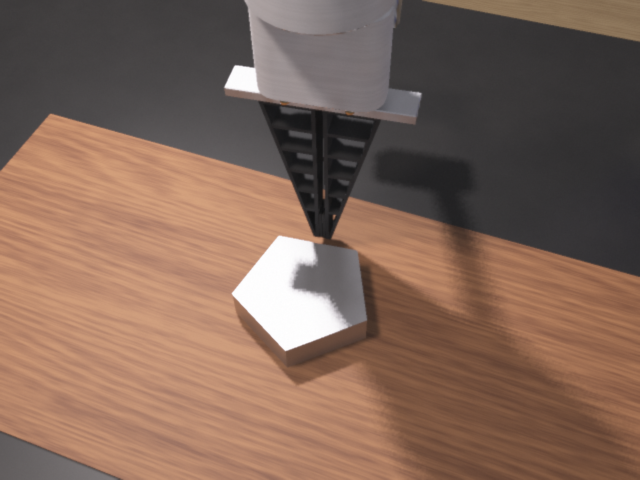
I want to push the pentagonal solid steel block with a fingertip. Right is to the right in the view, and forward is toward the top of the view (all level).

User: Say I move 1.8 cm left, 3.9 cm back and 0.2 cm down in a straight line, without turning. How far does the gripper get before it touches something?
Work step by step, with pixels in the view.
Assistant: Path of the gripper's tip: [324, 230] to [296, 282]
Height above the table: 1.1 cm to 0.9 cm
After 1.2 cm, a finger hits the pentagonal solid steel block at [311, 242].
Answer: About 1.2 cm
